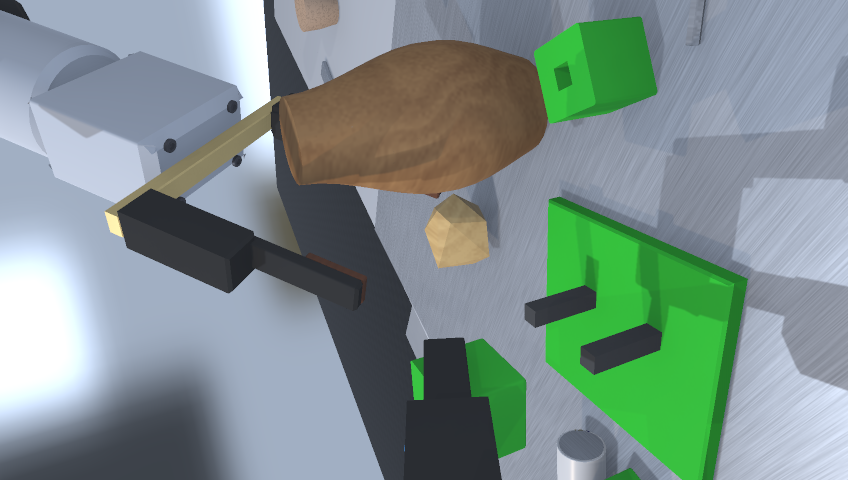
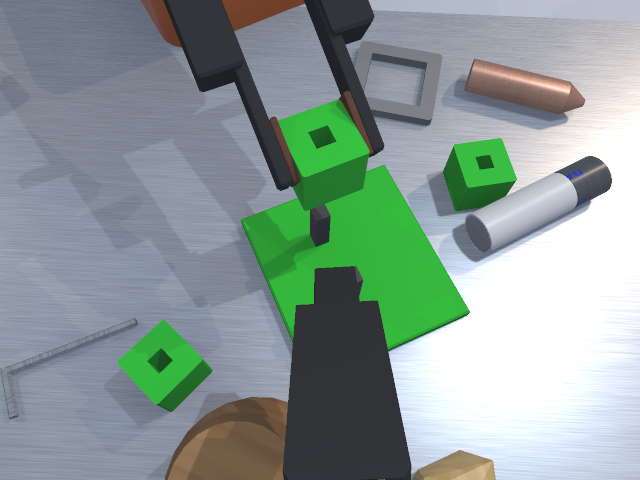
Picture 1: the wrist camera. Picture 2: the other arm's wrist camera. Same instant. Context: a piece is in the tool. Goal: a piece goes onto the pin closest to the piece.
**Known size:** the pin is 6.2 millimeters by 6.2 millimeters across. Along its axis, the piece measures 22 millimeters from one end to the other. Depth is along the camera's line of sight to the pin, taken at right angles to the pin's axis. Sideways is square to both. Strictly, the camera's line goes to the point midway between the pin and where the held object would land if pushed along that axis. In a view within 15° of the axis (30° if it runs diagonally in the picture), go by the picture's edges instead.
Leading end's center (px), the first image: (503, 391)
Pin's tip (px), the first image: (587, 360)
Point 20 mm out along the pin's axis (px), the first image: (528, 382)
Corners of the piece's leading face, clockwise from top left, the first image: (481, 336), (527, 379), (526, 449), (483, 400)
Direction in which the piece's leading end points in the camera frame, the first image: [0.91, -0.22, 0.36]
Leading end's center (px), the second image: (321, 174)
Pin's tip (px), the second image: (320, 212)
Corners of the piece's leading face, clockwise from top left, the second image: (279, 160), (337, 138), (364, 188), (304, 212)
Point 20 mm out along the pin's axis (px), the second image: (321, 186)
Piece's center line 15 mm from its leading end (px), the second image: (321, 149)
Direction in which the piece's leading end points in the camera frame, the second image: [-0.01, 0.41, 0.91]
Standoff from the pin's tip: 28 mm
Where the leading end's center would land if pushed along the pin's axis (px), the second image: (320, 212)
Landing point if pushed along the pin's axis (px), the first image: (587, 360)
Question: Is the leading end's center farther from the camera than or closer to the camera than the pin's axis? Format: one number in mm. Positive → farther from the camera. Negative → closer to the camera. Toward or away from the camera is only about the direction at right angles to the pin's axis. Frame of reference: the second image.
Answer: 0
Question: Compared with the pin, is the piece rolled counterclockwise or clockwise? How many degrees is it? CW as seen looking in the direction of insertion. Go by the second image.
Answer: 0°
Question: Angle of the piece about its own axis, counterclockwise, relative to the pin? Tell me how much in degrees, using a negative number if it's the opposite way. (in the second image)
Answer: 0
